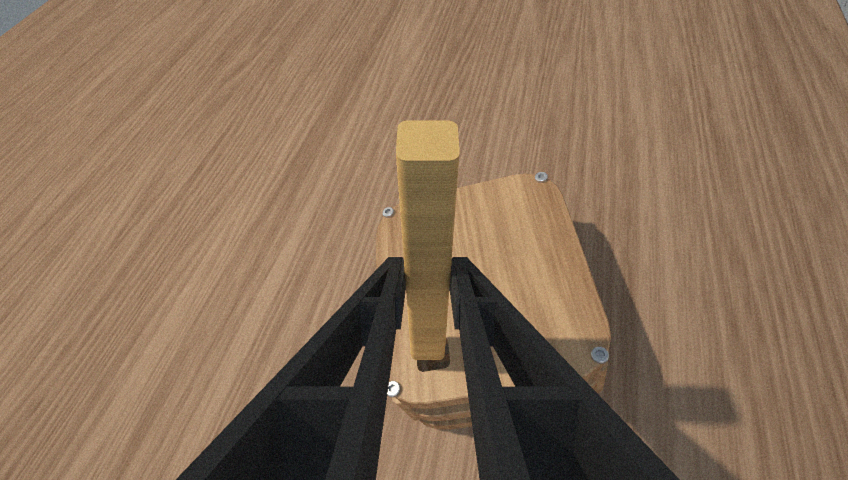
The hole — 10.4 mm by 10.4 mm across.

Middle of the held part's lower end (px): (427, 344)
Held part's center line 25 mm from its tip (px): (427, 302)
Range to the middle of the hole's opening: 14.0 cm
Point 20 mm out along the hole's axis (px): (415, 326)
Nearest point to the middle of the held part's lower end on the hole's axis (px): (427, 346)
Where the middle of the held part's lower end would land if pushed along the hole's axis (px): (432, 351)
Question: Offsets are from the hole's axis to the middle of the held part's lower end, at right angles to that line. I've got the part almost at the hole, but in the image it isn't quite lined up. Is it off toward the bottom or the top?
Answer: top
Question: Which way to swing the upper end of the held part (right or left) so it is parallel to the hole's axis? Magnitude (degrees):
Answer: 14° left
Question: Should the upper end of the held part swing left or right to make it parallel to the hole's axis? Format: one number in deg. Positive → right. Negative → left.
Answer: -14
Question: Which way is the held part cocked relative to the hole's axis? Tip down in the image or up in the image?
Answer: Down
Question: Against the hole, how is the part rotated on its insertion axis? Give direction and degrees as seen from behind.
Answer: Clockwise 4°
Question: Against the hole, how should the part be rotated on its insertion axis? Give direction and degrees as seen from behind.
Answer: Anticlockwise 4°
